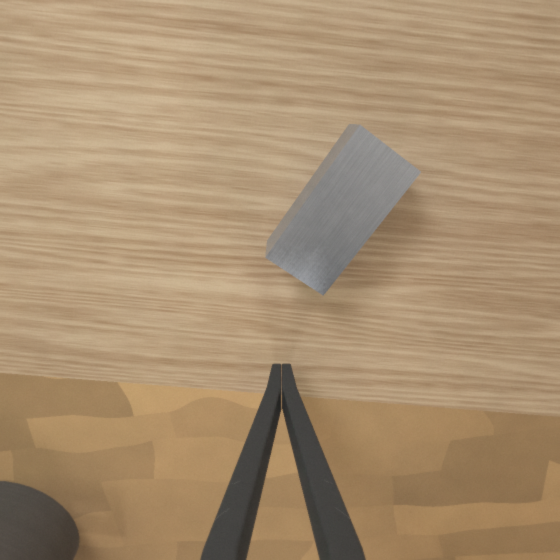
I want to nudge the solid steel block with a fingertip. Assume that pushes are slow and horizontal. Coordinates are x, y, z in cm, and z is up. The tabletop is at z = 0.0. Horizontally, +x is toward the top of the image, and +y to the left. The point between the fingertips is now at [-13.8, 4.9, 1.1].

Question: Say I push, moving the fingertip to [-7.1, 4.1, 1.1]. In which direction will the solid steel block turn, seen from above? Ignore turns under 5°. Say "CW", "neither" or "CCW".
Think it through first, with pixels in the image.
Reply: The push goes from [281, 375] to [302, 230].
In the image, it goes mostly up.
The center of mass is at [336, 209].
The push's line passes left of the center of mass.
Pushing up, left of the center of mass, turns it clockwise.
Answer: CW
